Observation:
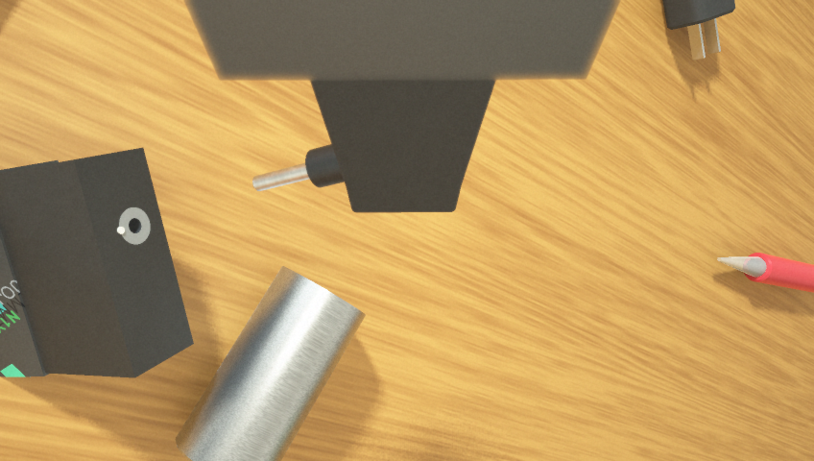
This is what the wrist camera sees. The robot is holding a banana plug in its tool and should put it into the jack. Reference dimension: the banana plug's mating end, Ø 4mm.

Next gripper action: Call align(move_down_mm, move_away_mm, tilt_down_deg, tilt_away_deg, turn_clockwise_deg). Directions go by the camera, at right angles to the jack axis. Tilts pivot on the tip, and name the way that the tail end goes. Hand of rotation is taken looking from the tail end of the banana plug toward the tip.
align(7.3, -2.9, 6, -3, 0)
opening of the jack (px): (135, 225)
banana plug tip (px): (255, 184)
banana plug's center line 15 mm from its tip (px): (305, 171)
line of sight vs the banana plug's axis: 54°
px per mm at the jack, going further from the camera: 3.0
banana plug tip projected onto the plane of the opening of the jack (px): (139, 198)
